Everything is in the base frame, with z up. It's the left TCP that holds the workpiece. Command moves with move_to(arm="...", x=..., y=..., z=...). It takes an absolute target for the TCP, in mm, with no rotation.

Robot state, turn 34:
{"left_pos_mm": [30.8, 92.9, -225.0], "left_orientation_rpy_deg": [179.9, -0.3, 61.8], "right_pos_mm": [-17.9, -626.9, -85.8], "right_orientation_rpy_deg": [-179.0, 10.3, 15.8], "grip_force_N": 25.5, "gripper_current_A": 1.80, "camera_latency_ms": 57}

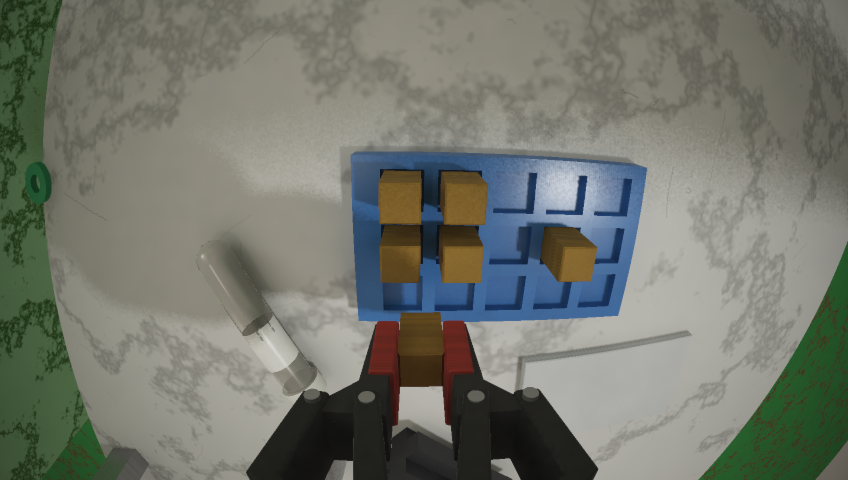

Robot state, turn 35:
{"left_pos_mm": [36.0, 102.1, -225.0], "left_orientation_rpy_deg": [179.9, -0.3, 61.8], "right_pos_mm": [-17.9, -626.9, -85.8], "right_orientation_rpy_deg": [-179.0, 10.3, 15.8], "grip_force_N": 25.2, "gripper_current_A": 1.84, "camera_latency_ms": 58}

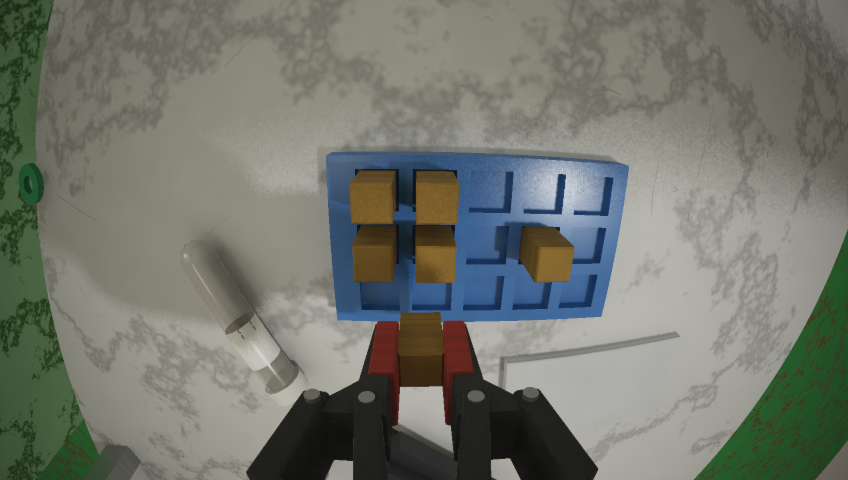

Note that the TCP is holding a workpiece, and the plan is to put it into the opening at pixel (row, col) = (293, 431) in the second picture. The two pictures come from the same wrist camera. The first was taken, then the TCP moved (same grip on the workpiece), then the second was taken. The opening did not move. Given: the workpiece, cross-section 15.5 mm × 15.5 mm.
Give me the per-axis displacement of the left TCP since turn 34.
[5.2, 9.2, 0.0]
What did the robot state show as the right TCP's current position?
[-17.9, -626.9, -85.8]
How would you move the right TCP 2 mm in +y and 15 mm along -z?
move_to(arm="right", x=-17.9, y=-624.9, z=-100.8)
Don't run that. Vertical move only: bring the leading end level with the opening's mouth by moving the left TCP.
move_to(arm="left", x=36.0, y=102.1, z=-252.1)
